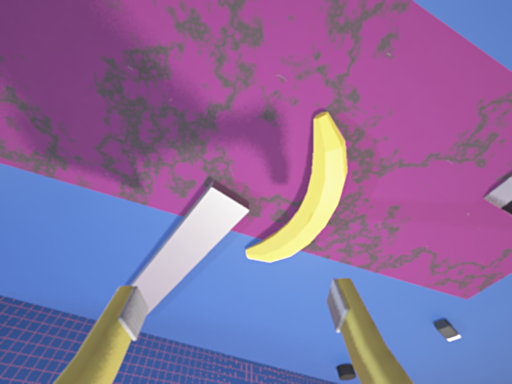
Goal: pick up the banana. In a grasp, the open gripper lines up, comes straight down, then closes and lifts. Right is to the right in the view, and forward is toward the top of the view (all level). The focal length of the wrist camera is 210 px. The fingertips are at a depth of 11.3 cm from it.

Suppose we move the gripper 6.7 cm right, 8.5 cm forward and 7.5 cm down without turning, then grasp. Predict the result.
The fingers miss it, and close on air.
